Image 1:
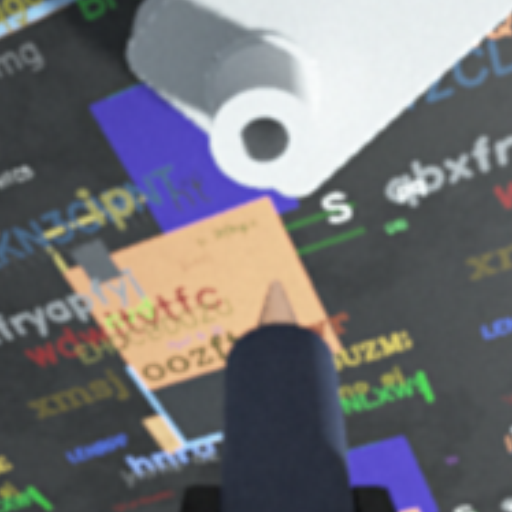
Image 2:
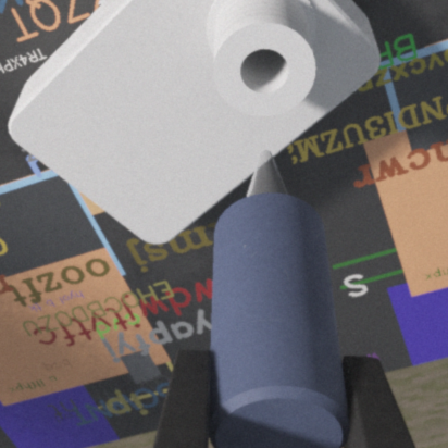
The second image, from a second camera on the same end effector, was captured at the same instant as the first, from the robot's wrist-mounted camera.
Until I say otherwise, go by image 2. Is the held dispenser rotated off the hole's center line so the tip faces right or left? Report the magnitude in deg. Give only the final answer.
Right, 1 degree
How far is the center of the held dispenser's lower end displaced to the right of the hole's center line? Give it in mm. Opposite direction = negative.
-1
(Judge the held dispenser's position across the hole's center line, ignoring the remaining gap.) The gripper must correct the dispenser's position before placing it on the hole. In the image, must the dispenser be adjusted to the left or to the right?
To the right
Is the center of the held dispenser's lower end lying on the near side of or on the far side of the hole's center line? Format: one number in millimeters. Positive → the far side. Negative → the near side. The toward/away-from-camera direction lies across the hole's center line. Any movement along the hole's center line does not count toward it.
-5
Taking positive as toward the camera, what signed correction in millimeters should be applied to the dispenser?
-5 mm
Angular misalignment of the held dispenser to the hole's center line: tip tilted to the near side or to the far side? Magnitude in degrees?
Near side, 3 degrees
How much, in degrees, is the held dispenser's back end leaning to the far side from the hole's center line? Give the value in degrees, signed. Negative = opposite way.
3
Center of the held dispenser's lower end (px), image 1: (275, 284)
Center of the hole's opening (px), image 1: (264, 140)
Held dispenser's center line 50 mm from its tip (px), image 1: (286, 500)
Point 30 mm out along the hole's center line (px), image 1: (266, 218)
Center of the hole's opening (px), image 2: (264, 71)
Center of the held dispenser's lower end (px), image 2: (265, 154)
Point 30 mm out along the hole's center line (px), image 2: (269, 139)
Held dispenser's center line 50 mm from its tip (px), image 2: (275, 371)
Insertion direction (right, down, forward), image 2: [-0.01, -0.59, 0.81]
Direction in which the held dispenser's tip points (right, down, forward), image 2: [0.00, -0.63, 0.78]
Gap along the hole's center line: 44 mm
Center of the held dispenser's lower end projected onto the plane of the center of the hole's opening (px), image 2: (258, 51)
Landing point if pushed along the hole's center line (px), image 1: (271, 160)
